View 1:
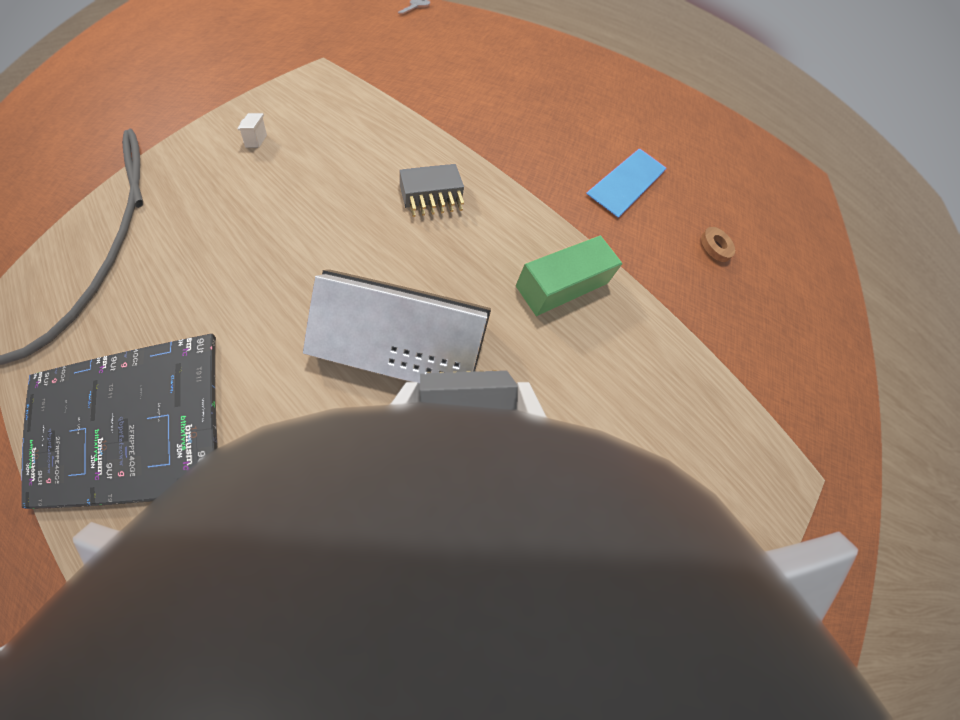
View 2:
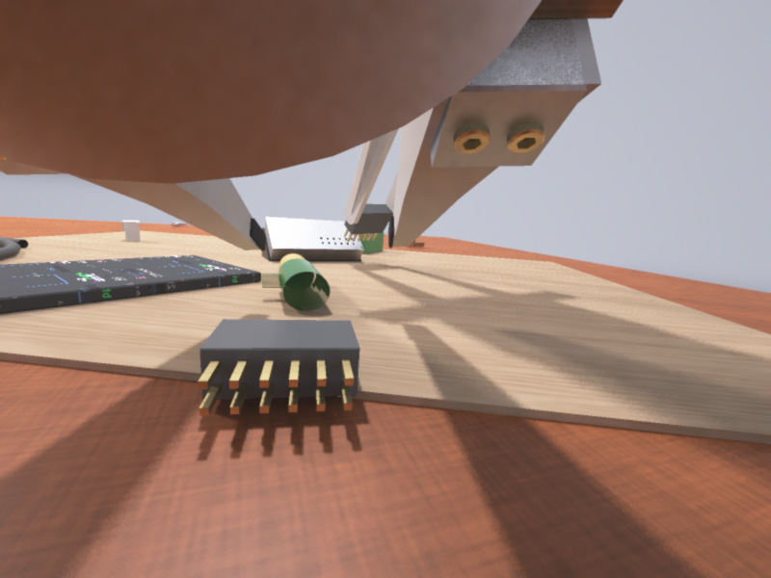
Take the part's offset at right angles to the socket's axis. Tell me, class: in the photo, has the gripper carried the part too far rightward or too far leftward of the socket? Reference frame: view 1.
It has carried it too far rightward.
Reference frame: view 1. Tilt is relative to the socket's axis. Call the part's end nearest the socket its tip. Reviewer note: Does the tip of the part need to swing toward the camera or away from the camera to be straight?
The tip needs to swing 3.0° toward the camera.
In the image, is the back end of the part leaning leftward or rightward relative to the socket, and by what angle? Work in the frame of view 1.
Rightward, 6.8°
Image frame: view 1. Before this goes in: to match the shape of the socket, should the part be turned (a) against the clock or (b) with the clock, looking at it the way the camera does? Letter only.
b
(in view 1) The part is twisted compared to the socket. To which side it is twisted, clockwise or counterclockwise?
Counterclockwise
